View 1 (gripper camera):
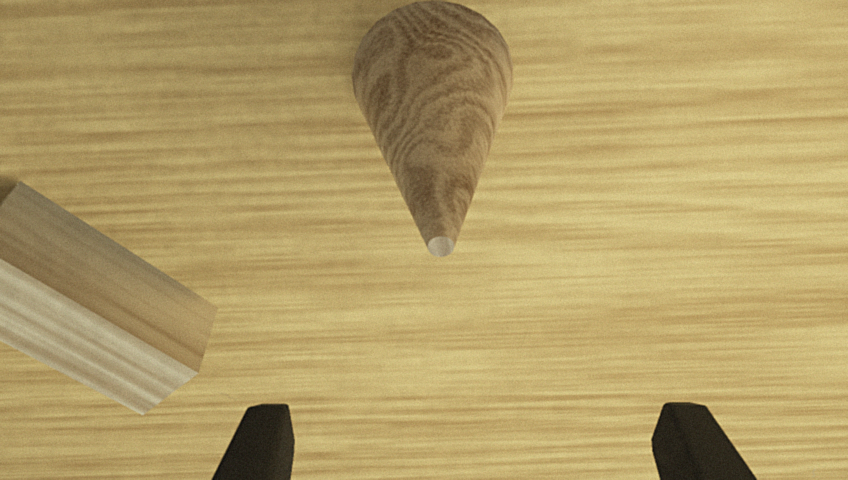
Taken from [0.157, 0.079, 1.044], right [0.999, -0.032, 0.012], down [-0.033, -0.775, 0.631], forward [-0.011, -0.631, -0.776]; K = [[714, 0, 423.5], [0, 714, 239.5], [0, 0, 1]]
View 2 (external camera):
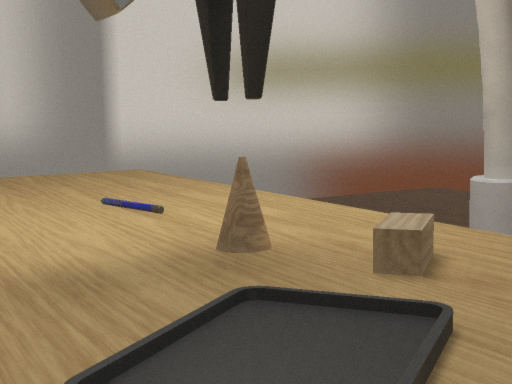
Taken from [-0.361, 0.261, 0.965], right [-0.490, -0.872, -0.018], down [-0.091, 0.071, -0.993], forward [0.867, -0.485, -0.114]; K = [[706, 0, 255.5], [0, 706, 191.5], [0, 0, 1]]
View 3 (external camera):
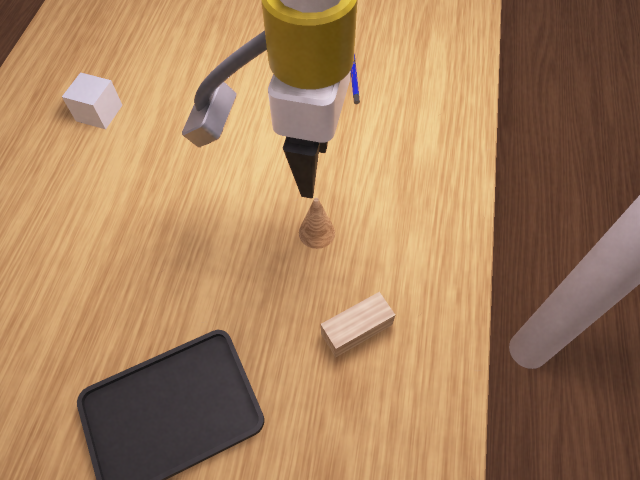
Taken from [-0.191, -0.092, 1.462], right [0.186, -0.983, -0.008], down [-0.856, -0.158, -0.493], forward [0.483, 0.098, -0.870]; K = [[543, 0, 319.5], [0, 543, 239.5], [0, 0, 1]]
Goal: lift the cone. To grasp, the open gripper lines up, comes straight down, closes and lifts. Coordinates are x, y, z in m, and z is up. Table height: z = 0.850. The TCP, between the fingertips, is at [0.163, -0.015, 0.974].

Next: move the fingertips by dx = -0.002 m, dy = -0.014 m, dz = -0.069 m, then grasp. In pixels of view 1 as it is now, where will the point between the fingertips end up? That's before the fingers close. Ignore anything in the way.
[447, 225]

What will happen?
A finger catches its edge, and pushes it aside.
